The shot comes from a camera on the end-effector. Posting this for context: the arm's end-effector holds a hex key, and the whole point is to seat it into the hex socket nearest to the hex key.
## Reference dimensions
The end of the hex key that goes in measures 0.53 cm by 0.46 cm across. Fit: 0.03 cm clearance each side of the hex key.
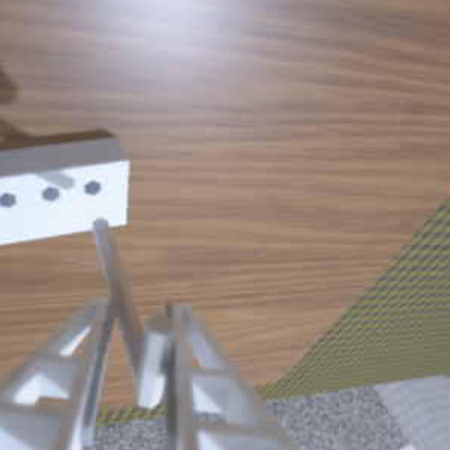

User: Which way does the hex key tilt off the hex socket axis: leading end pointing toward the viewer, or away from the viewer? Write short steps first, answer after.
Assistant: Leading end at (99, 223)
50 mm back along its center line: (139, 360)
If it were straight, that would be at (150, 373)
The difference has a component of 13.7 px toward the viewer
At about 2.05 px/mm, that's 13.7 / 2.05 = 6.7 mm
Its tail end leans asin(6.7 / 50) = 8° that way, so its leading end points away from the viewer
Answer: Away

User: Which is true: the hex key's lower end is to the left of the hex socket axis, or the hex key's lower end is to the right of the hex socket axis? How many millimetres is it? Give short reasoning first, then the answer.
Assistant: Leading end at (99, 223), hex socket at (92, 188)
Gap along the axis ≈ 14.9 mm
Pushed straight in, it lands at (88, 191)
Its miss has a component of 4.5 px to the left
Scale that way ≈ 3.23 px/mm
Offset = 4.5 / 3.23 = 1.4 mm
Answer: 1.4 mm left

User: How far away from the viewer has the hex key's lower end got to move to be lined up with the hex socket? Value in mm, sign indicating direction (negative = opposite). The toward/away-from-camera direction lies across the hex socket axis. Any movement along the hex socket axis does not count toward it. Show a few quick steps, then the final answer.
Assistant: Leading end at (99, 223), hex socket at (92, 188)
Gap along the axis ≈ 14.9 mm
Pushed straight in, it lands at (88, 191)
Its miss has a component of 1.3 px away from the viewer
Scale that way ≈ 2.49 px/mm
Offset = 1.3 / 2.49 = 0.5 mm
Answer: -0.5

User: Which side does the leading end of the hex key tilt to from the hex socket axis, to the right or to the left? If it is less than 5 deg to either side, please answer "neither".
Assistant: neither

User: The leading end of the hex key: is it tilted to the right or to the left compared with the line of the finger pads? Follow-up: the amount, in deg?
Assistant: 17 deg left

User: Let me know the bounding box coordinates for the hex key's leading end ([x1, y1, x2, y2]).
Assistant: [91, 216, 107, 230]

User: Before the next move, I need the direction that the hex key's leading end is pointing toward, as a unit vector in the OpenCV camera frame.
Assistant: [-0.22, -0.68, 0.70]
